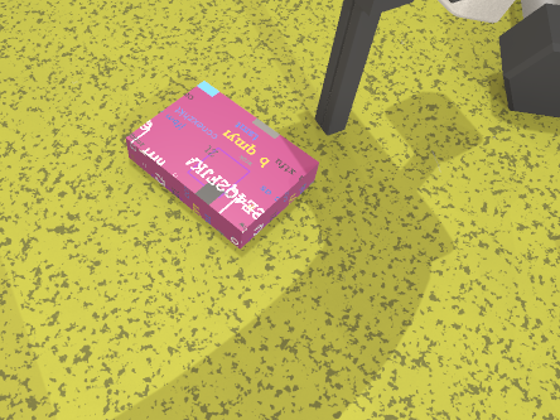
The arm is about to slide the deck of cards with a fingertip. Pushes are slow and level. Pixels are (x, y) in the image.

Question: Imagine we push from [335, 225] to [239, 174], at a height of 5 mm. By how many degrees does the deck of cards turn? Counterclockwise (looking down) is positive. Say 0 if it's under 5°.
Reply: 0
